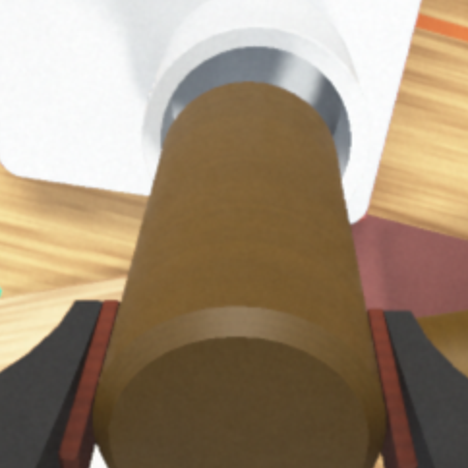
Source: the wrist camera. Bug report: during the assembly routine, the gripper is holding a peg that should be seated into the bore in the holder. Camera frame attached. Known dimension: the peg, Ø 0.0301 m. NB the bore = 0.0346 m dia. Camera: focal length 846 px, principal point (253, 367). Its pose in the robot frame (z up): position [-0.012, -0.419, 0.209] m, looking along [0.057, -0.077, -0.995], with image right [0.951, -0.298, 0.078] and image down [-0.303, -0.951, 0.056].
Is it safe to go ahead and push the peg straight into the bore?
Yes. It's lined up and straight, so push it straight in.

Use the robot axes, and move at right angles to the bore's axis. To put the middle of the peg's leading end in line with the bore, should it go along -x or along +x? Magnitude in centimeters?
+x, 0.11 cm

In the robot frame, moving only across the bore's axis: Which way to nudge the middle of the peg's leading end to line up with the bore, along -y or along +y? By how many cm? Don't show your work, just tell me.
-y, 0.03 cm

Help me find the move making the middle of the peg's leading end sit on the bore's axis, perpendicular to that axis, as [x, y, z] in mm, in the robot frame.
[1.1, -0.3, 0.1]

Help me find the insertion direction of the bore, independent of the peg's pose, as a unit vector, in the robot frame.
[0.23, 0.48, -0.85]

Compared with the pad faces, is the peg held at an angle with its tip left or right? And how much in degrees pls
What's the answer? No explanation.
0°

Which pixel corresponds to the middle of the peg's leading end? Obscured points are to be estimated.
(249, 166)

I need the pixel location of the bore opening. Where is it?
(256, 145)

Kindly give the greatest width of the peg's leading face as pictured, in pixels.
152 px

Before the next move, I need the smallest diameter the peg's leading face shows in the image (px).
144 px

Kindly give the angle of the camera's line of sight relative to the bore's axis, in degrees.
20°

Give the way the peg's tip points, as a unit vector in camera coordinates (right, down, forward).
[0.01, -0.58, 0.82]

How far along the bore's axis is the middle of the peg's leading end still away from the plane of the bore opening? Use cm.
1.01 cm

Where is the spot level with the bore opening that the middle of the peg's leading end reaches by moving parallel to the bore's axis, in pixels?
(249, 145)
